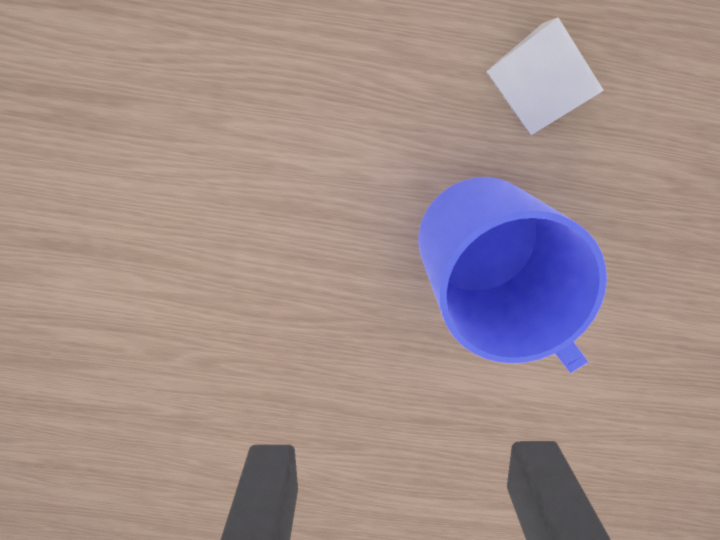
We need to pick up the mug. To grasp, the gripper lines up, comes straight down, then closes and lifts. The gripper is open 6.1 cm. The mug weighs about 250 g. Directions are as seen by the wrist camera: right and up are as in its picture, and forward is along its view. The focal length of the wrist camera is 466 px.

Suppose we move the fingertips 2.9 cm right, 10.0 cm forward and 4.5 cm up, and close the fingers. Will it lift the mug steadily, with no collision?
No.

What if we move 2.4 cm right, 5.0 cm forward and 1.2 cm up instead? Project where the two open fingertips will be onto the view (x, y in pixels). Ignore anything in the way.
(374, 385) and (529, 383)

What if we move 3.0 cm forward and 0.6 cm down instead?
(308, 450) and (481, 448)

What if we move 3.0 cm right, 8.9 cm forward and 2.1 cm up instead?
(383, 345) and (511, 343)

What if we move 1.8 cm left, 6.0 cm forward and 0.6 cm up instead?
(273, 393) and (420, 391)

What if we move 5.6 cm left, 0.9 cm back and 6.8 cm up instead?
(83, 231) and (311, 227)

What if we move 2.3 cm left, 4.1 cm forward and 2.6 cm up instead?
(250, 353) and (412, 351)
